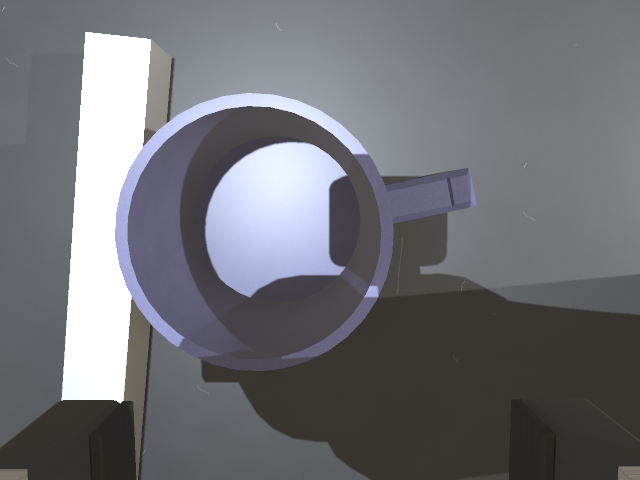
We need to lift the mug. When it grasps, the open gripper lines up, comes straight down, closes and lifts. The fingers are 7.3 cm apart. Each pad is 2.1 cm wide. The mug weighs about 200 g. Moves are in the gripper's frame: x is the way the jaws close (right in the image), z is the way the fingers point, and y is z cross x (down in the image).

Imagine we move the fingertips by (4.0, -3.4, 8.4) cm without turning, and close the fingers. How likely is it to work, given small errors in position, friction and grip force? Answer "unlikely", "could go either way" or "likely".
likely

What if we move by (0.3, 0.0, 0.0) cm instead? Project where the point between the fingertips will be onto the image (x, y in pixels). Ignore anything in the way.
(337, 451)
